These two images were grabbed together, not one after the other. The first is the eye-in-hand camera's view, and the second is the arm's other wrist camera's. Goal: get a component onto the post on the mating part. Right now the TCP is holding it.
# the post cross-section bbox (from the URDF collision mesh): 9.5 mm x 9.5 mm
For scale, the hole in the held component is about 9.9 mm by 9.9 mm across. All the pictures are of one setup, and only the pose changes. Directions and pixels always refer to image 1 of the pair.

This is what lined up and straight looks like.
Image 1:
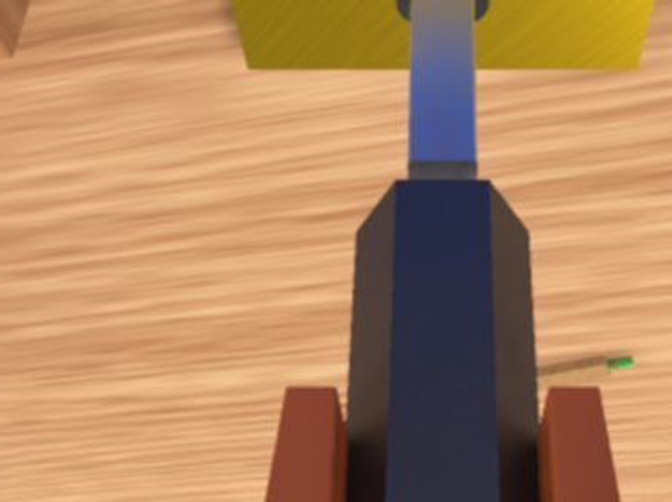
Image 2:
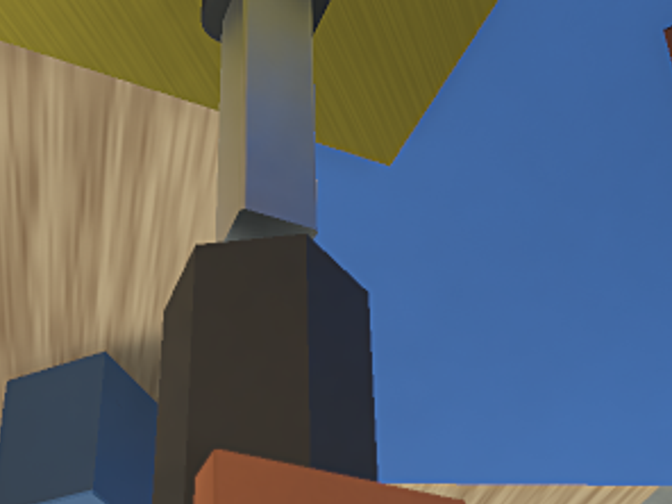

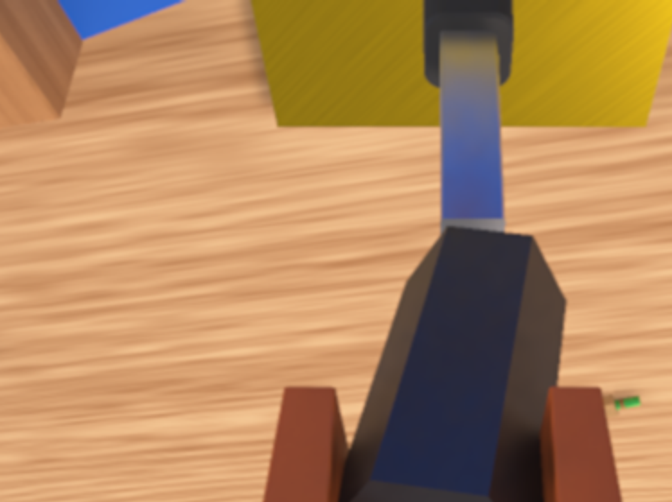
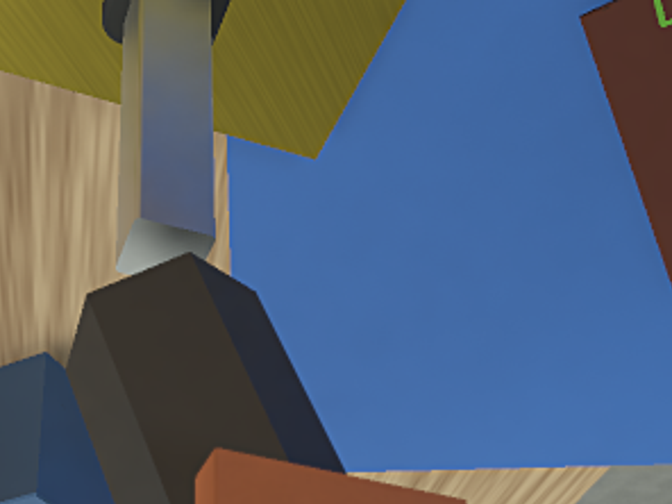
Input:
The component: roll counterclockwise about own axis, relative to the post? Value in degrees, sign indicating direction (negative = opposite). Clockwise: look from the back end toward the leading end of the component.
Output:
0

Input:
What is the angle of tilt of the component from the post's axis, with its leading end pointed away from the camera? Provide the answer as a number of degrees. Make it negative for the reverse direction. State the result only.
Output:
17
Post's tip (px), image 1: [471, 240]

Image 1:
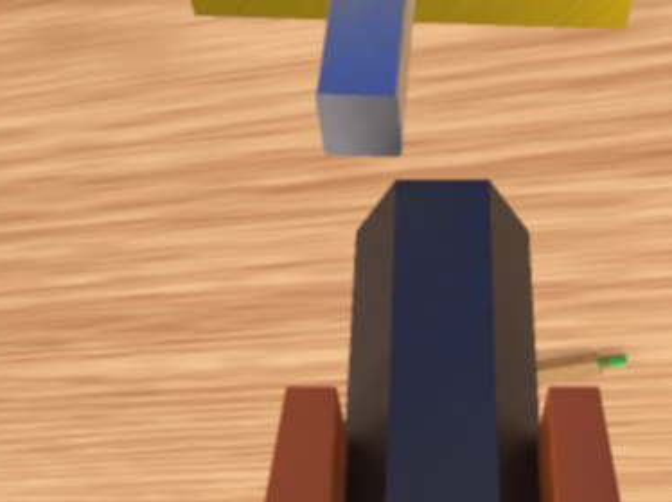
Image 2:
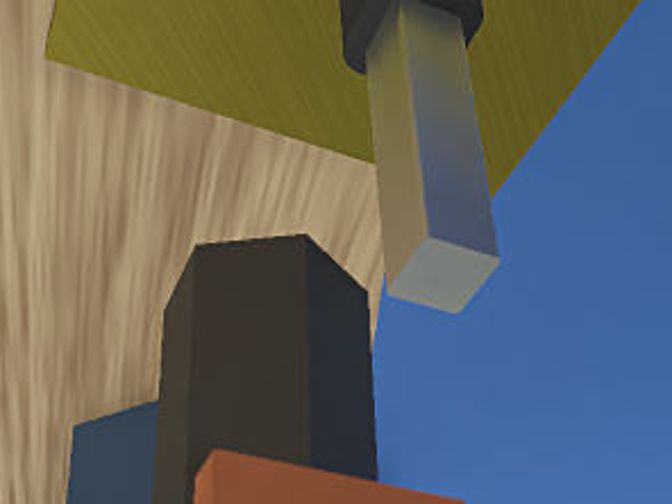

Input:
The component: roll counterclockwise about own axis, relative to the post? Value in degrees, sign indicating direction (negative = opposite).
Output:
0
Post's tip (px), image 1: [359, 127]
